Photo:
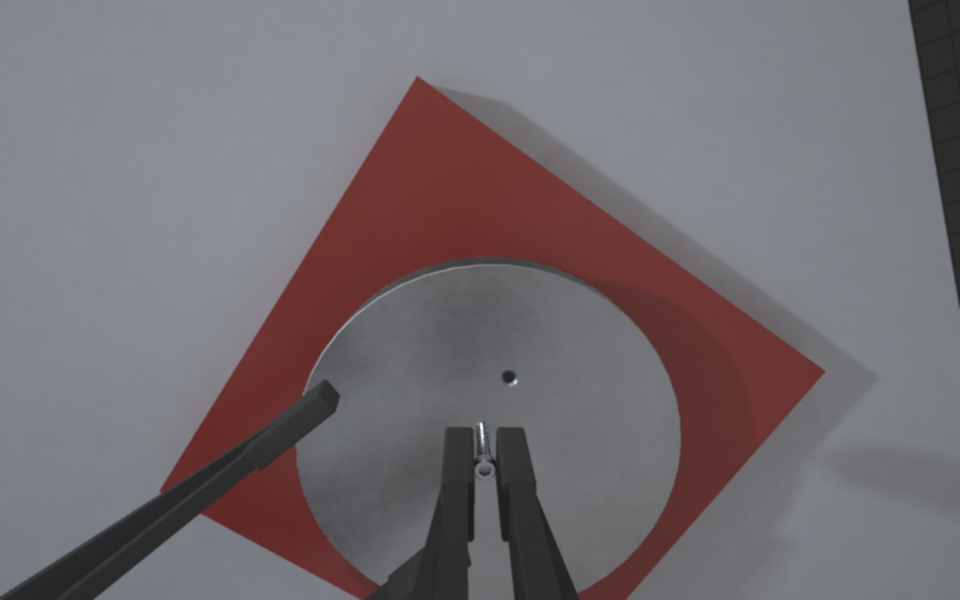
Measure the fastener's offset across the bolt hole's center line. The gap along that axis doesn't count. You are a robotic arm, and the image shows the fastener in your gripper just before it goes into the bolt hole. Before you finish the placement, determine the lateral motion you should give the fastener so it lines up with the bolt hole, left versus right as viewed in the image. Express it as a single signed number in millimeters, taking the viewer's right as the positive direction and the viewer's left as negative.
+10.6 mm
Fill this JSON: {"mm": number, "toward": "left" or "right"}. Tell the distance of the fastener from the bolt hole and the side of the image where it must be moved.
{"mm": 10.6, "toward": "right"}
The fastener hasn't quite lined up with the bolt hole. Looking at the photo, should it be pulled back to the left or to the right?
It should be pulled back to the right.
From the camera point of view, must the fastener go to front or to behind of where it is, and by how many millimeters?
To front, 5.1 mm
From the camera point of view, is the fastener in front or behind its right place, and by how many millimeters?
Behind, 5.1 mm
